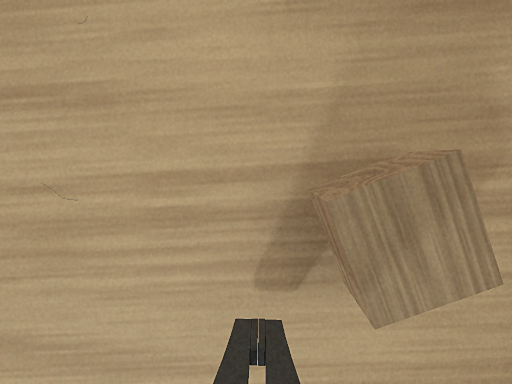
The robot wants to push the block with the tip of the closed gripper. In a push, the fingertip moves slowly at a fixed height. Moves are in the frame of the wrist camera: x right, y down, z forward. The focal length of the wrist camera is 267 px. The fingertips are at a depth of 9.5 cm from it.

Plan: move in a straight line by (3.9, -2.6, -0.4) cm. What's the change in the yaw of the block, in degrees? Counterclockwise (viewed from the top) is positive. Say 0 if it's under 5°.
27

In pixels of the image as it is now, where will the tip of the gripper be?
(372, 255)

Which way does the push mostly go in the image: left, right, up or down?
right

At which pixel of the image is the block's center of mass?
(390, 229)
